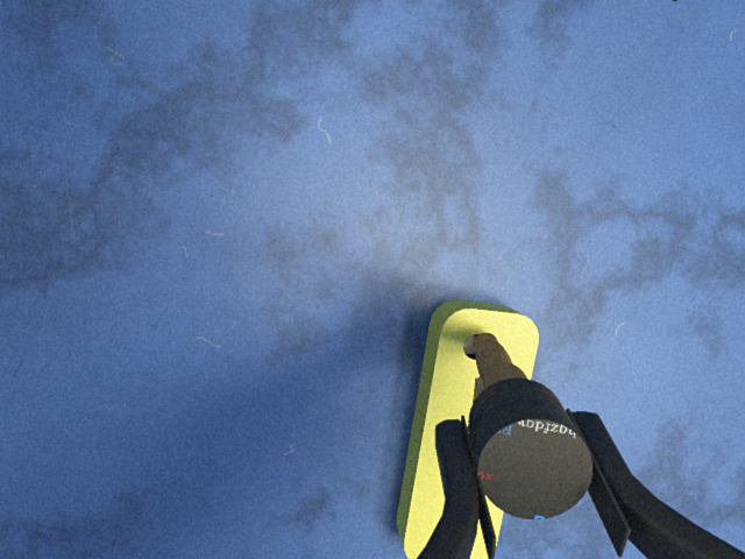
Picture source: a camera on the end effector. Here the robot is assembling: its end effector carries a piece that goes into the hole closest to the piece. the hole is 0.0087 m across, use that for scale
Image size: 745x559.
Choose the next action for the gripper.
Swing the piece's rear end 14° right and 2° up in the image, pivoting on its tip. Move the piece 2.1 mm left and 2.3 mm down in the image. Then slide it straight in.
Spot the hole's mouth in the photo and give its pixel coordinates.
(476, 347)
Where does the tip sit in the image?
(486, 343)
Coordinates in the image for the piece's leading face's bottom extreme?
(485, 354)
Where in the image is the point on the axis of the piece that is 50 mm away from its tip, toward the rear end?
(513, 415)
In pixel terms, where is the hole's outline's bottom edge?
(475, 359)
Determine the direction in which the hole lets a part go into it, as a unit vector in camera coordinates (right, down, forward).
[-0.16, -0.18, 0.97]
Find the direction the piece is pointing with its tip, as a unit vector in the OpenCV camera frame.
[0.08, -0.22, 0.97]
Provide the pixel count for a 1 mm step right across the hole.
2.8
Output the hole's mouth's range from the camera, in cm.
18.0 cm
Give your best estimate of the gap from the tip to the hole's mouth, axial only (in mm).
3.3 mm
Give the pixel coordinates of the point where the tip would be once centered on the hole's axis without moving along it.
(479, 350)
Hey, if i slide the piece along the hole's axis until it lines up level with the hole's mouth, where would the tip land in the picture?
(482, 340)
